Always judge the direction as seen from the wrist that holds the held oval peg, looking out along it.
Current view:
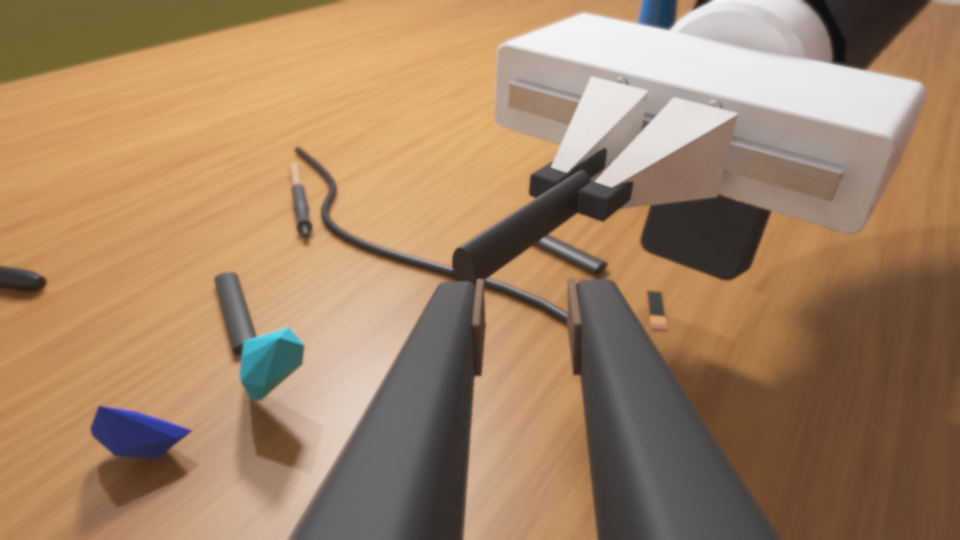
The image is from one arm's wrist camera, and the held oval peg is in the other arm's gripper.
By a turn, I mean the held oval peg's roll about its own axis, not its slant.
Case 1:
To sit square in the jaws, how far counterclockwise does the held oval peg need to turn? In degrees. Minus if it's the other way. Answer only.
12.0
